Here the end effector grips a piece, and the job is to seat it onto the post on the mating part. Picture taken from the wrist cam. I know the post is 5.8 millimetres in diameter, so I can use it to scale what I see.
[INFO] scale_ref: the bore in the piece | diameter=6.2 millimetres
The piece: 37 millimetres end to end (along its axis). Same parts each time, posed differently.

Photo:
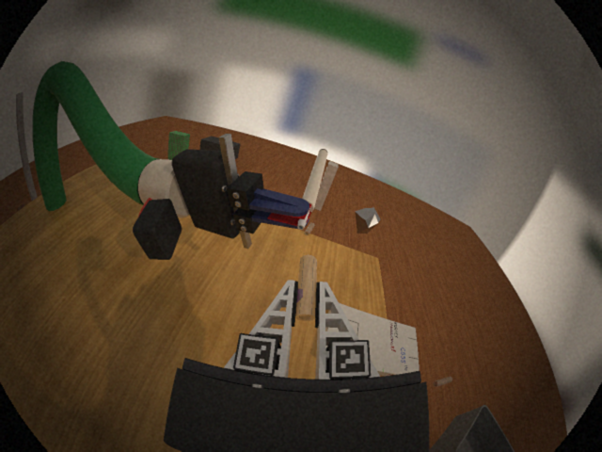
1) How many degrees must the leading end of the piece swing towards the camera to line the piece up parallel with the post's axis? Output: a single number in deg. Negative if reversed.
0

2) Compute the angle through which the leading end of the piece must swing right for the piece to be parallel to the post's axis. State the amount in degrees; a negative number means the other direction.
8
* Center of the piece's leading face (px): (308, 259)

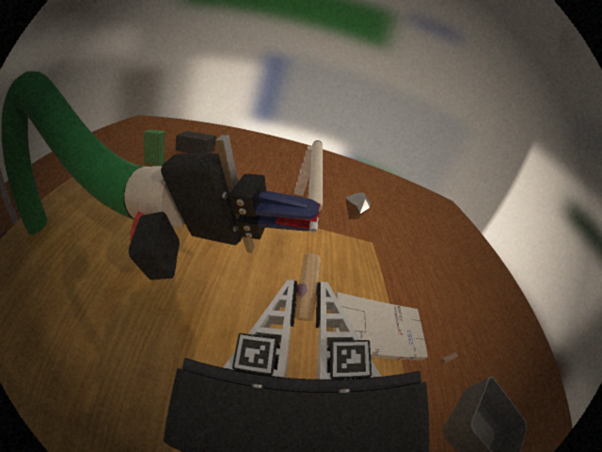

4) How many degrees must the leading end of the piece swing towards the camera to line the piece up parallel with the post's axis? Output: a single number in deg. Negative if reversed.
-9

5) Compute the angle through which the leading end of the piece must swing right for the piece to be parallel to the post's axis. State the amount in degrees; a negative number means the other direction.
-4
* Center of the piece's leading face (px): (312, 257)

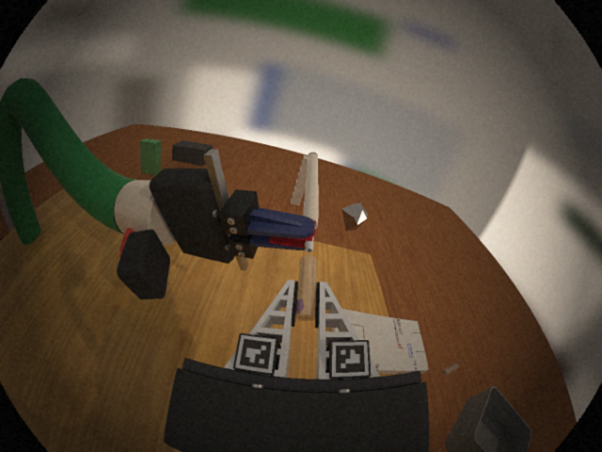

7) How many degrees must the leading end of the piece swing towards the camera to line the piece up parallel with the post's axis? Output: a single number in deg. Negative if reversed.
0

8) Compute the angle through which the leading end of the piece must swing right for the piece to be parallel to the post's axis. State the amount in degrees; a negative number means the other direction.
0
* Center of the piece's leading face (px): (308, 259)

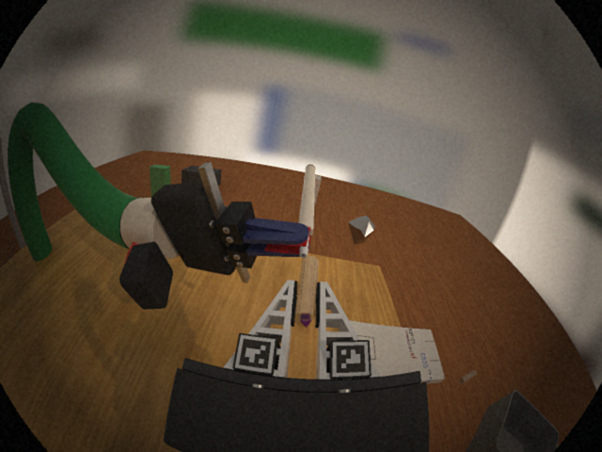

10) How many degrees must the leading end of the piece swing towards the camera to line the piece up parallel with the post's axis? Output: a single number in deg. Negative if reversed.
-2

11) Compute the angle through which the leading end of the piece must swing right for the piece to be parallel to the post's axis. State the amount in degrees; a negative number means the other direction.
-2
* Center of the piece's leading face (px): (310, 260)

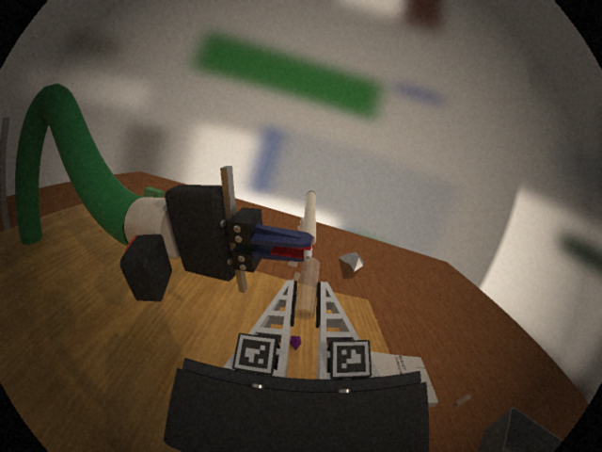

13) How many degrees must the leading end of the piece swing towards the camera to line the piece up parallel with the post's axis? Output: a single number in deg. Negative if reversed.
-8

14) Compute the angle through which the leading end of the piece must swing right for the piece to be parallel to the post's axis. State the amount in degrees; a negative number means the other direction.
-4
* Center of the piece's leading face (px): (311, 263)

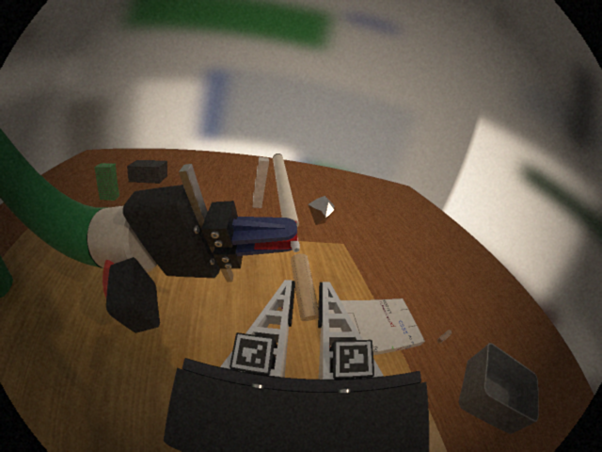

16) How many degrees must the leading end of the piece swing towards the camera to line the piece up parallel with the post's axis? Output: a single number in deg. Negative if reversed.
-6

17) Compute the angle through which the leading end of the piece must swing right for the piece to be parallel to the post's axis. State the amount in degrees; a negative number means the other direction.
-1
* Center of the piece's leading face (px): (298, 258)
